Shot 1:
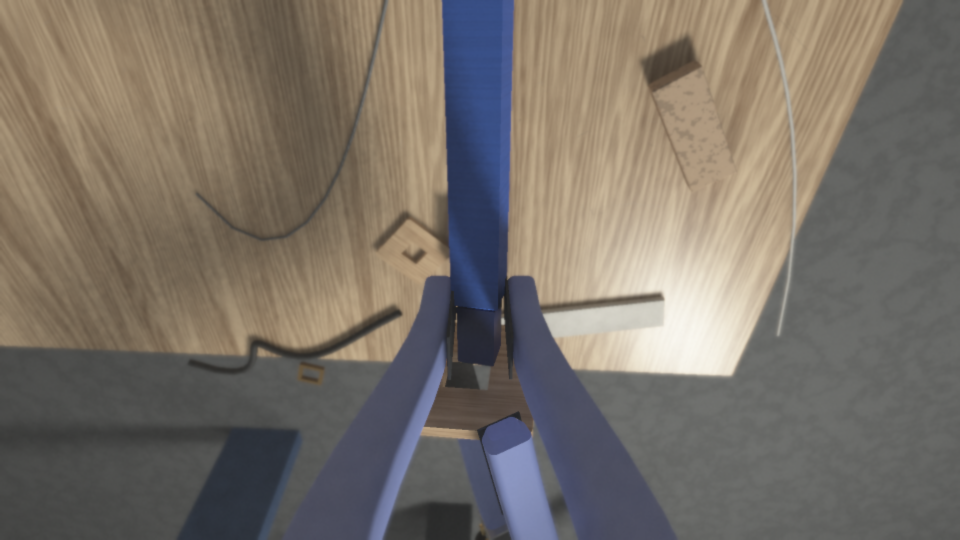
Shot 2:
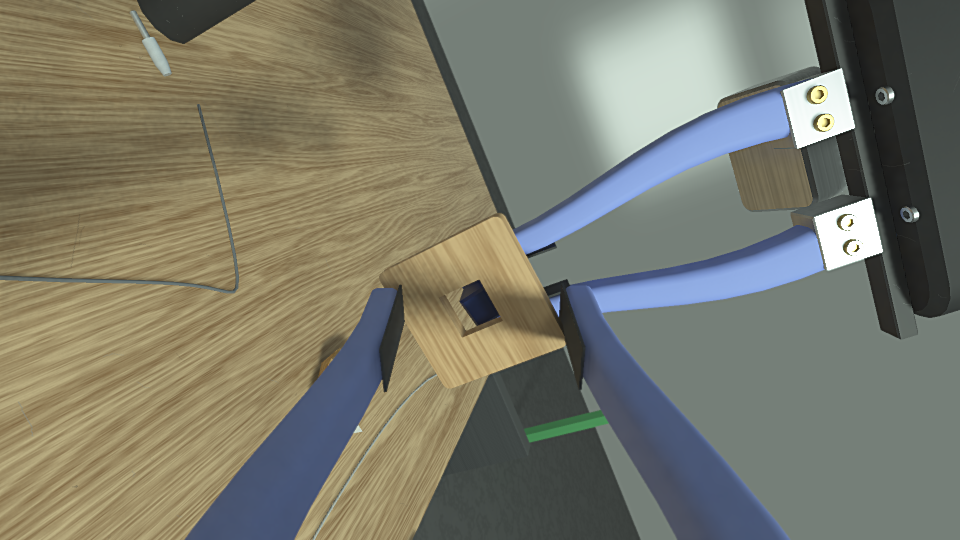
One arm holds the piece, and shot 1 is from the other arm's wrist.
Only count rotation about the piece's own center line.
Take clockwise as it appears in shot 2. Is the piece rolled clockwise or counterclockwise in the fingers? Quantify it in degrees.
Counterclockwise, 29°
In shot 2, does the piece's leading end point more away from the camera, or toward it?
Away
